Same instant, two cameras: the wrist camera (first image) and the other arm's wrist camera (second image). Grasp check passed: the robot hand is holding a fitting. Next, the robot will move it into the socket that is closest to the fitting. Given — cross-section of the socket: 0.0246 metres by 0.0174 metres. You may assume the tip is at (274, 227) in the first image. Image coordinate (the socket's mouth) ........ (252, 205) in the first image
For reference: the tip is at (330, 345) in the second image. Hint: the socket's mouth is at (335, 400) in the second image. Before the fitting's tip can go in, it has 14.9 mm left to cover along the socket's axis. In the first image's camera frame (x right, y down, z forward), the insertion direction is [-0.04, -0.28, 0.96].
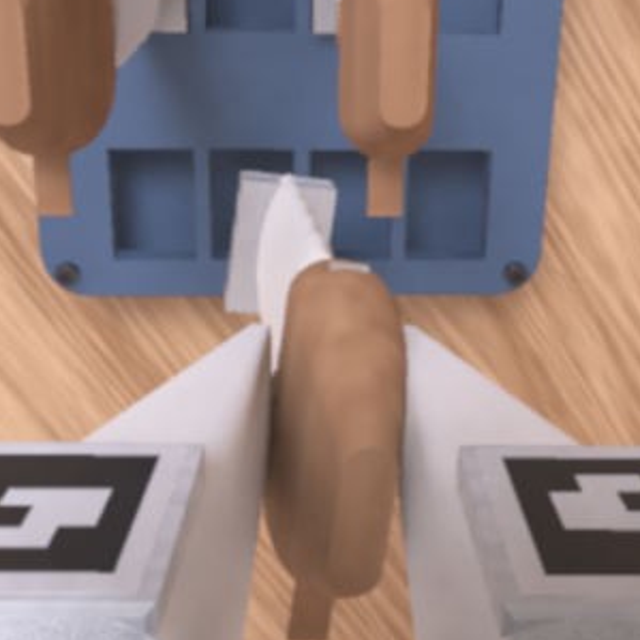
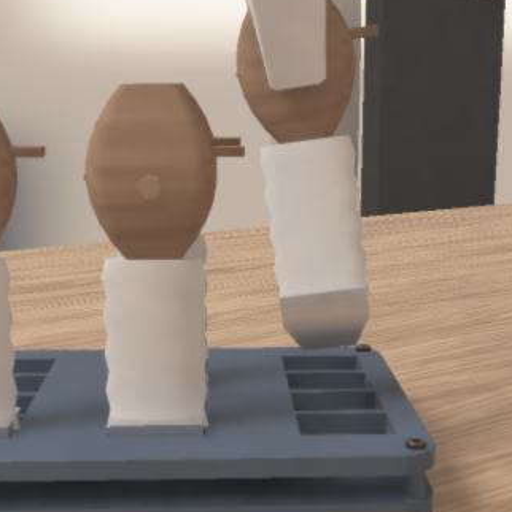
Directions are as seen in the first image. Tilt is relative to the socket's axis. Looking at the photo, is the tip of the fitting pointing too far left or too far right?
It's pointing too far left.

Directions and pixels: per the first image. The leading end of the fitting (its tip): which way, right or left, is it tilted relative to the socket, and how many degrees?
Left, 5°

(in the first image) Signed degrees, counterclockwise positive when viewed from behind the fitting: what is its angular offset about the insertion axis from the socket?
-8

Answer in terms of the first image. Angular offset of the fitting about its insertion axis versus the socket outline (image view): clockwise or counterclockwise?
clockwise

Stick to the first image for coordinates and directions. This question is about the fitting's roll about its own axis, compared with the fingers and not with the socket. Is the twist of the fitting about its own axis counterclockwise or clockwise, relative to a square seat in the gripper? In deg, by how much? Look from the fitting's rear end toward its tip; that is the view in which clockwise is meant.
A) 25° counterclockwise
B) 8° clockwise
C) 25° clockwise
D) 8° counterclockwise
B

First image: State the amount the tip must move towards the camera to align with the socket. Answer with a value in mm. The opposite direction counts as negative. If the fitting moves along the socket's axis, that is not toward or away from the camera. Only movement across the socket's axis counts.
-2

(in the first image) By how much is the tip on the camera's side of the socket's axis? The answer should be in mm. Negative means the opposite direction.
2

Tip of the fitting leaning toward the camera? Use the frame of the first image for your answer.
No

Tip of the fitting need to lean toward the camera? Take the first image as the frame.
Yes

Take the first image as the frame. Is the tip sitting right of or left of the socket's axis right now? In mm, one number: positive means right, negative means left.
5

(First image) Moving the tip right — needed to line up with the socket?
No

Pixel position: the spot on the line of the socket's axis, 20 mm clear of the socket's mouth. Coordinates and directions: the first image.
(246, 243)

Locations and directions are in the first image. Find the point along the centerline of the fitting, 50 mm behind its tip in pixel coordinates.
(301, 320)

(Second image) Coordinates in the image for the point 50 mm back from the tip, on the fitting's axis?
(308, 166)

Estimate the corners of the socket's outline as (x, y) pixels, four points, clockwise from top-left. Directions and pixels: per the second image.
(289, 392), (375, 391), (384, 409), (294, 410)

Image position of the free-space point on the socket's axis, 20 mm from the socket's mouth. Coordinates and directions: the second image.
(337, 331)

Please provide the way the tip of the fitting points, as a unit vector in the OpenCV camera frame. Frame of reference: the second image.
[0.13, 0.98, 0.15]

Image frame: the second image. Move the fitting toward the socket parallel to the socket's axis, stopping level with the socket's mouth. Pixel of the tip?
(329, 395)

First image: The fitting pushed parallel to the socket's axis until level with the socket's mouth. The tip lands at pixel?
(276, 200)
